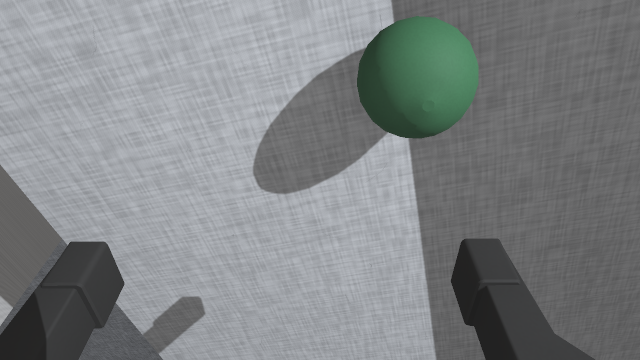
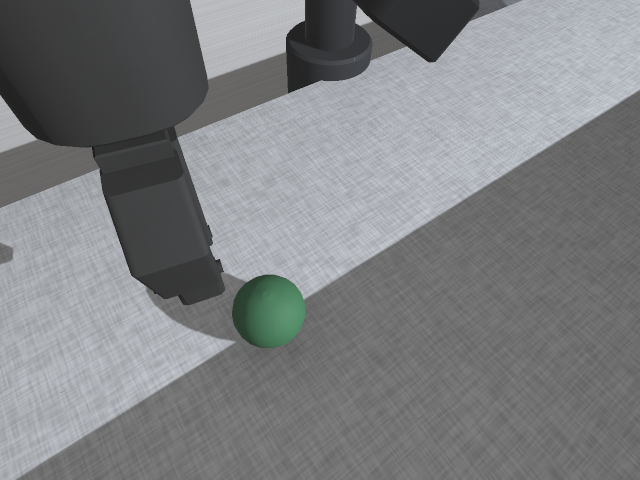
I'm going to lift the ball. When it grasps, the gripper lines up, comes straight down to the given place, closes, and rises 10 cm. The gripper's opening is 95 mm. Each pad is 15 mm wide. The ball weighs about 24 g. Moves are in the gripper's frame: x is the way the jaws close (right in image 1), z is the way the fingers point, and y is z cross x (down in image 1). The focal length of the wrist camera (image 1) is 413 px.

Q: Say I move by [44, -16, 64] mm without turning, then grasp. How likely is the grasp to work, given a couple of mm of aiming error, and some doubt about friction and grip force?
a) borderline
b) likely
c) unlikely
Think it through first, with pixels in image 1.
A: Open fingertips: [284, 109] and [532, 106]
Their height above the table: 20 mm
Way in: clear.
The fingers overlap it by 22 mm from their tips.
Width at the pads: 41 mm
Once gripped, the pads press on it about 10° from head-on.
Weight: about 24 g
Center of mass: [415, 79], 12 mm horizontally from the middle of where it's gripped
The pads can hold that.
Answer: b

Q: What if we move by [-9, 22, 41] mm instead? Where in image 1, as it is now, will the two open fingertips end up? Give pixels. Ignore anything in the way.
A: [152, 223] and [394, 221]

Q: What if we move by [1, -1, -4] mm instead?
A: [115, 270] and [465, 268]

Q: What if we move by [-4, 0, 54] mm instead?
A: [160, 158] and [406, 156]

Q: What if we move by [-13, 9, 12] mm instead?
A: [97, 254] and [397, 252]

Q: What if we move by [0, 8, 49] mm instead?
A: [173, 182] and [417, 180]

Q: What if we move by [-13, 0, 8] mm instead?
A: [84, 243] and [404, 241]

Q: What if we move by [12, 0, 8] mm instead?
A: [168, 242] and [488, 239]
